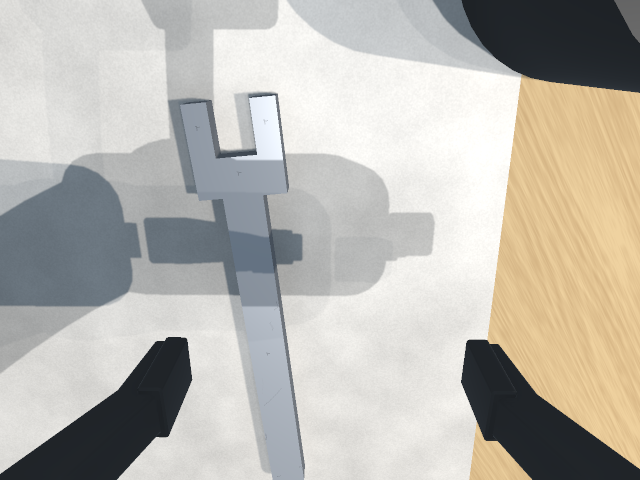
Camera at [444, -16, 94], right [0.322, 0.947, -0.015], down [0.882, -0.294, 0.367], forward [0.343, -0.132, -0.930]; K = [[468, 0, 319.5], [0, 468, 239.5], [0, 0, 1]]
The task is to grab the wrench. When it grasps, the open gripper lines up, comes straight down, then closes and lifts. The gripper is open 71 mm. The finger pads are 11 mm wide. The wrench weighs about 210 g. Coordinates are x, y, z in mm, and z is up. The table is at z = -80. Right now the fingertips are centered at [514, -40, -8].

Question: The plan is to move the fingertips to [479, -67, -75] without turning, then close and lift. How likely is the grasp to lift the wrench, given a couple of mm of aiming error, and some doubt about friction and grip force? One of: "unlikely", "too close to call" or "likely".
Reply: likely

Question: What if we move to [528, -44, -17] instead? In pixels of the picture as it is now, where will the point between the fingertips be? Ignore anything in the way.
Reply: [328, 382]
